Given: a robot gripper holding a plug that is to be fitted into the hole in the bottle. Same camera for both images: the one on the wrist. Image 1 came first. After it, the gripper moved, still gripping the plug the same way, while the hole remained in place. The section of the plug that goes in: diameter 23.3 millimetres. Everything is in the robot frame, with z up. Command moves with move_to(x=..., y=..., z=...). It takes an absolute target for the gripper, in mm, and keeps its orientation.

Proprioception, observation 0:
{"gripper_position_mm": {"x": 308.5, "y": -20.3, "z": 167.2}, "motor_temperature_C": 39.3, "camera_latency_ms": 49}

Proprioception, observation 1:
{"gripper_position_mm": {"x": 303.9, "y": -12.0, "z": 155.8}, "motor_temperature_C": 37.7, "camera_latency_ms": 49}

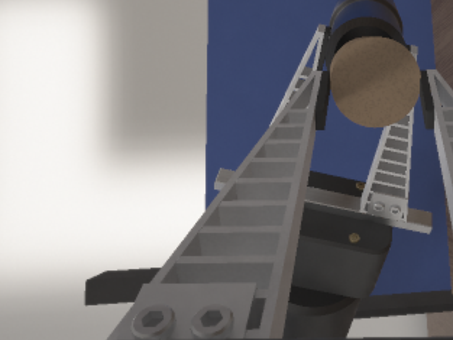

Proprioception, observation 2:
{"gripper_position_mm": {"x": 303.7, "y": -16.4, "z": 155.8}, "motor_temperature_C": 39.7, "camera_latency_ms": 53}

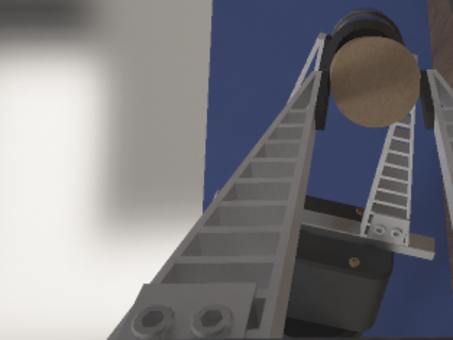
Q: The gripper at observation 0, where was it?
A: {"x": 308.5, "y": -20.3, "z": 167.2}

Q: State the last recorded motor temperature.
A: 39.7 C

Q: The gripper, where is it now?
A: {"x": 303.7, "y": -16.4, "z": 155.8}
